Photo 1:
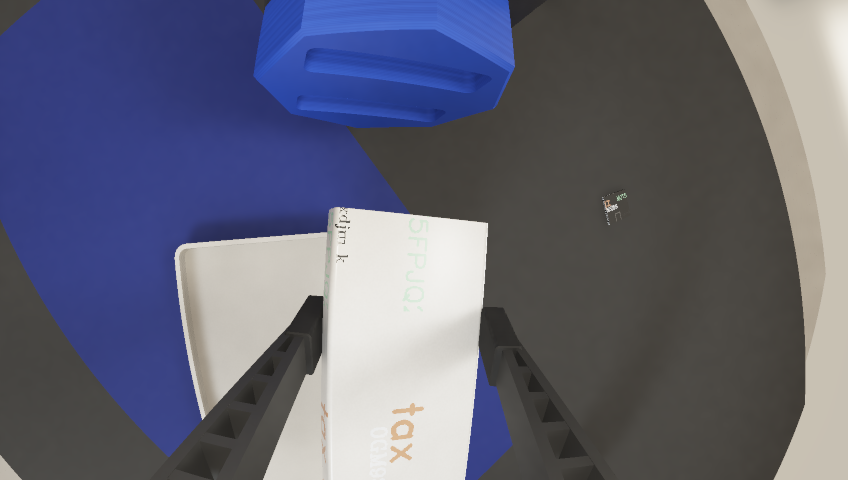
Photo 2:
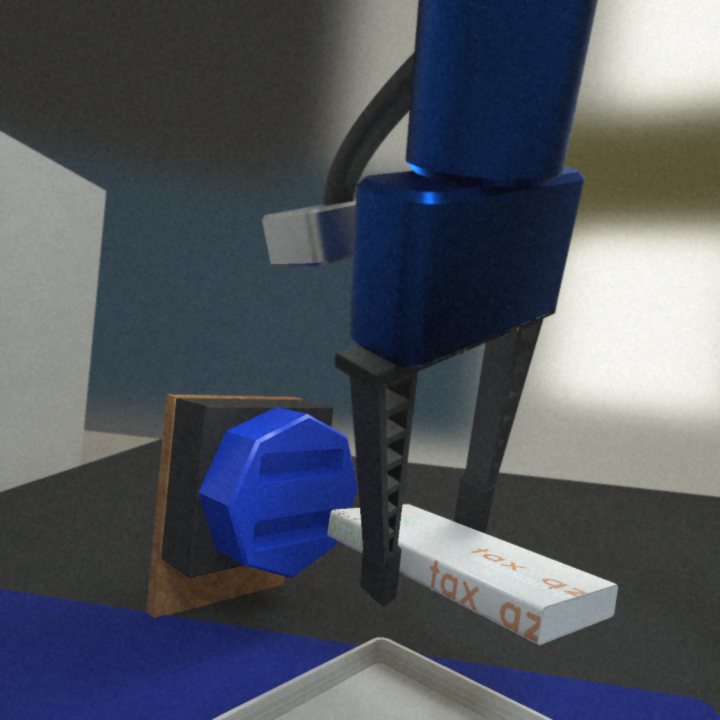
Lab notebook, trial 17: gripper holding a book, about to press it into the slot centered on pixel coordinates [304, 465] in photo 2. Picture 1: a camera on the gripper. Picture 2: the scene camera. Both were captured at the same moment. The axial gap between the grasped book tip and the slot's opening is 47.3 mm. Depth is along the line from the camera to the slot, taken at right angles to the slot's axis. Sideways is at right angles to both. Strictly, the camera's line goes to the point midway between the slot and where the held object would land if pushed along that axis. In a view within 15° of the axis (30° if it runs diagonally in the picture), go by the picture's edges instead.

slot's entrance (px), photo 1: (400, 71)
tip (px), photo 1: (411, 216)
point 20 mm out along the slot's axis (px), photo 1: (399, 126)
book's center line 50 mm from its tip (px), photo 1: (403, 348)
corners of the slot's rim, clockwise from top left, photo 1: (307, 46), (495, 77), (471, 94), (302, 71)
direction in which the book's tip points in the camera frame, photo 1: [0.06, -1.00, 0.03]
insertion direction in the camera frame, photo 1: [0.00, -1.00, 0.03]
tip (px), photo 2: (371, 519)
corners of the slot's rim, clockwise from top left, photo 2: (261, 453), (344, 448), (341, 475), (258, 484)
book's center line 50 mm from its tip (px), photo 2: (439, 549)
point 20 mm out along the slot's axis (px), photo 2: (326, 472)
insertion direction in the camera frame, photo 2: [-0.70, -0.07, 0.71]
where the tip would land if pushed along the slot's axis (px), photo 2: (316, 498)
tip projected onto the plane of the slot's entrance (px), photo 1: (412, 97)
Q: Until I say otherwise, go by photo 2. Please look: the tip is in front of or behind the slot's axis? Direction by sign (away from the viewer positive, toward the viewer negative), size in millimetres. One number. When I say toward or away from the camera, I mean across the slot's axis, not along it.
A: 18.3
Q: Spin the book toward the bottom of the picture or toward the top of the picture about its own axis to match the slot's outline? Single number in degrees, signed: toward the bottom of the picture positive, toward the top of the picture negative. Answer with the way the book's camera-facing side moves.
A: 3
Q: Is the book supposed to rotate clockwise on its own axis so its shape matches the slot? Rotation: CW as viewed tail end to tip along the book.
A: no
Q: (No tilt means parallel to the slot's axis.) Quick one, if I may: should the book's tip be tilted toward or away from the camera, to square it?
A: Toward
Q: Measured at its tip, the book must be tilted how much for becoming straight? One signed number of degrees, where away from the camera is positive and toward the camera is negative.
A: -3°
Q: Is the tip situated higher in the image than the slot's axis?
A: no
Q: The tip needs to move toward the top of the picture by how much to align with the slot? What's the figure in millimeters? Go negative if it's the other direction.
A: 16.1
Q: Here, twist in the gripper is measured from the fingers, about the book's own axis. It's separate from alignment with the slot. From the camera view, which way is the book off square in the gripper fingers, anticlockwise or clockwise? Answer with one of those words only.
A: clockwise
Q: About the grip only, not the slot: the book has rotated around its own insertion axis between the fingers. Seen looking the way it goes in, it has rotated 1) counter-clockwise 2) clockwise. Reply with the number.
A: 2
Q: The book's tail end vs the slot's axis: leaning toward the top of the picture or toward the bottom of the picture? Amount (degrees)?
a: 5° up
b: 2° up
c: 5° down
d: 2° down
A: d
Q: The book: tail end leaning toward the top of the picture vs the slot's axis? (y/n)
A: no
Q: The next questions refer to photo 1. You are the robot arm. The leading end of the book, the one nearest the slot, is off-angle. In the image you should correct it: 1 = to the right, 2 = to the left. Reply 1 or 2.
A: 2
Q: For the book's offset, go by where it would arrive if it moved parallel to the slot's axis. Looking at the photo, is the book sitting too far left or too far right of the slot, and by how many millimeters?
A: Too far right, 4.4 mm
